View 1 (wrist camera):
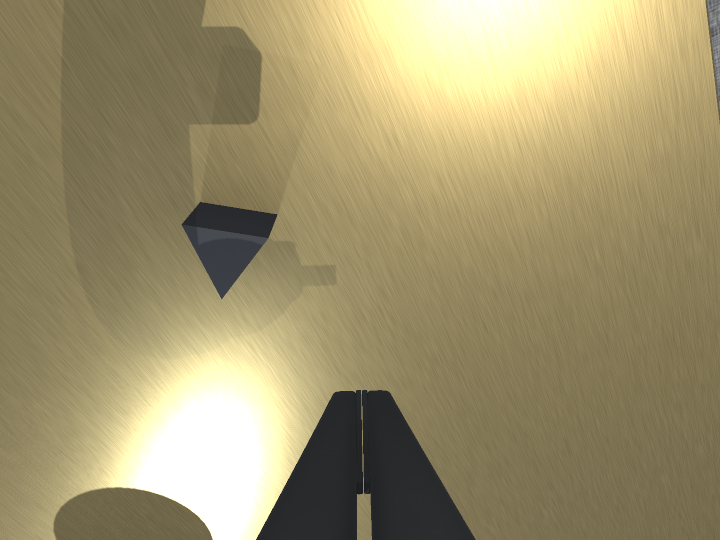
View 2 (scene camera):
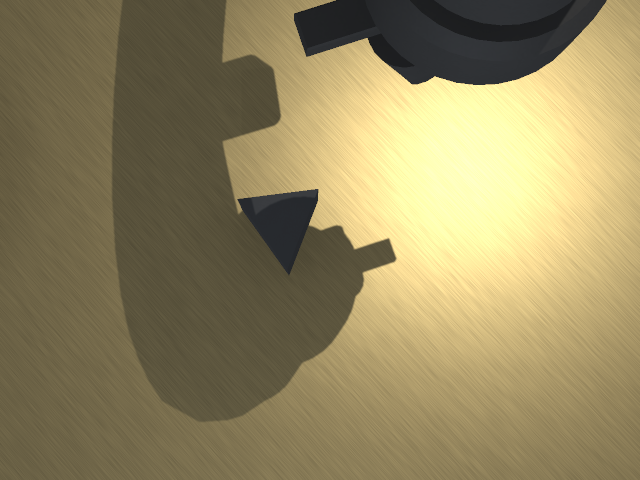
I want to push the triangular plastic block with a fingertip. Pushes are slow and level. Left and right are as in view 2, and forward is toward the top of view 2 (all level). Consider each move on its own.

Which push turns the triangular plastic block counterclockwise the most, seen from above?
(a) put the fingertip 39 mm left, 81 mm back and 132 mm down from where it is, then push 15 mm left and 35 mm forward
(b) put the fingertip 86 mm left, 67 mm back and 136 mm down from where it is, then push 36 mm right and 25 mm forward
(b)

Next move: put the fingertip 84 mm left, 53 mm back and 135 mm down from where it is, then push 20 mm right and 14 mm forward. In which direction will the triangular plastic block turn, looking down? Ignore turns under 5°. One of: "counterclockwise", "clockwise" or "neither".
neither

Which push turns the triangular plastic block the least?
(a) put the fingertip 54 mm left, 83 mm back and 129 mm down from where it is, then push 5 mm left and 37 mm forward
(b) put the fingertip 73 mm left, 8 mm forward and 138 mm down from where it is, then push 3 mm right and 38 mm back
(a)

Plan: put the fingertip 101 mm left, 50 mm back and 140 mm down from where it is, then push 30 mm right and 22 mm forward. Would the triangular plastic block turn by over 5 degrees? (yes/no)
yes

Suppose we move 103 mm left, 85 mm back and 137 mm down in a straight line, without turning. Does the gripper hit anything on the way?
No.

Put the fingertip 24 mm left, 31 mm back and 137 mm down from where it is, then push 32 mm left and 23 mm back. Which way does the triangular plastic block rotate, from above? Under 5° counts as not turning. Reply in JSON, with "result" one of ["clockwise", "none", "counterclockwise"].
{"result": "clockwise"}

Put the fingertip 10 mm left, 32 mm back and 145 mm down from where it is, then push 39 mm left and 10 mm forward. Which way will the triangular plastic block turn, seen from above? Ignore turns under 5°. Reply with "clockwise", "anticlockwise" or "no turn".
anticlockwise

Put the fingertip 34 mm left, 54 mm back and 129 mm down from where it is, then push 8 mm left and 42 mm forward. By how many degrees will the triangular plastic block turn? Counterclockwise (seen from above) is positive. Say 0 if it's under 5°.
25

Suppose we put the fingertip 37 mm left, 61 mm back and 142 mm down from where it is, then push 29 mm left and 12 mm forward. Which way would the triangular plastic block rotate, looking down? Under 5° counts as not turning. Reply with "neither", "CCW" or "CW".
CW

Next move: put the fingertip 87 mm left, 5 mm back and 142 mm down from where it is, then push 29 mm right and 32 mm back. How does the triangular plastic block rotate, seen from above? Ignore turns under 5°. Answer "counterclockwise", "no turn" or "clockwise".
counterclockwise

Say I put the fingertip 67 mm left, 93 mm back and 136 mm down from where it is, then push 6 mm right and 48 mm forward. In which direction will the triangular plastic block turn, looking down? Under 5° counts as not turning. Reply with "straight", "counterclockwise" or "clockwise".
counterclockwise

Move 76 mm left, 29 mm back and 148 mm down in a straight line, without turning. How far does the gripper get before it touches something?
About 135 mm
